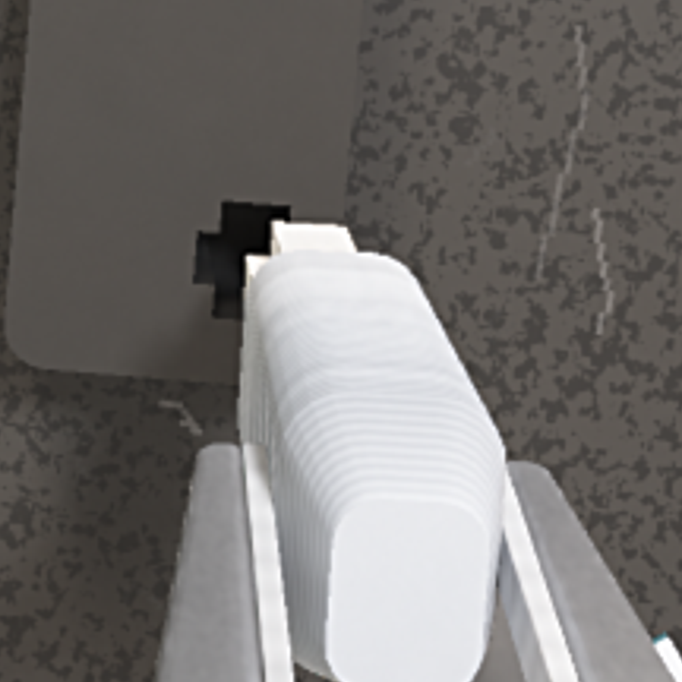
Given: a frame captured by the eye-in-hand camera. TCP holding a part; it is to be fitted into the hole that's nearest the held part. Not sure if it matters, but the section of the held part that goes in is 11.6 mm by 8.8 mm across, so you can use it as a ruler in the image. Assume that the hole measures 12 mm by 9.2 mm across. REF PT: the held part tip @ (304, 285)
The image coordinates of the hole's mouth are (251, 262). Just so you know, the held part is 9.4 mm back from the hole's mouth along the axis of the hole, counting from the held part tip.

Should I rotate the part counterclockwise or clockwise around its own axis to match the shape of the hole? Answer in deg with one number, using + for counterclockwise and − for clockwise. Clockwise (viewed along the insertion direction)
-1
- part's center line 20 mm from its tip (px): (339, 390)
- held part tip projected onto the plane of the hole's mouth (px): (291, 247)
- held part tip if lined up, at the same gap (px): (261, 300)
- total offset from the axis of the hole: 4.3 mm
